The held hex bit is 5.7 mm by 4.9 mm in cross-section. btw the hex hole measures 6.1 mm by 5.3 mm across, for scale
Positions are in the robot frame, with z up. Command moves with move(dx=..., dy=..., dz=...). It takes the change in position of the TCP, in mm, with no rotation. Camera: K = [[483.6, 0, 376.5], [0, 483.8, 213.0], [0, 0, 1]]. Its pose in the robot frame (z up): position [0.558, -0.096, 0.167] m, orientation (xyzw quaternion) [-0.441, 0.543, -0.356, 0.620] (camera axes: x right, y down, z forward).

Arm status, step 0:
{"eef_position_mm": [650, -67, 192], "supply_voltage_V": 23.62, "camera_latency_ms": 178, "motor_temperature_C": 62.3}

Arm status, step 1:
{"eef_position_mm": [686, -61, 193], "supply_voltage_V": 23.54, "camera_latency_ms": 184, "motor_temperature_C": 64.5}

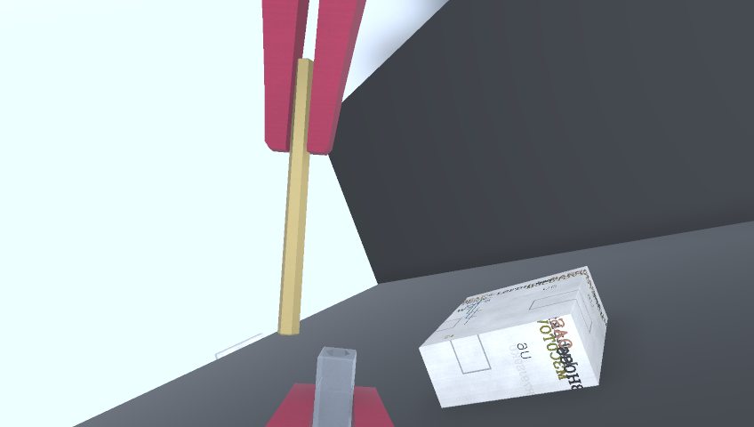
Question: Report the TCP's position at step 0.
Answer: [650, -67, 192]

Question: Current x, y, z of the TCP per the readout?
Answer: [686, -61, 193]

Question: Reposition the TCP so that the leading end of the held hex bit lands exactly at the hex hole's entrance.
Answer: move(dx=-1, dy=-11, dz=-8)
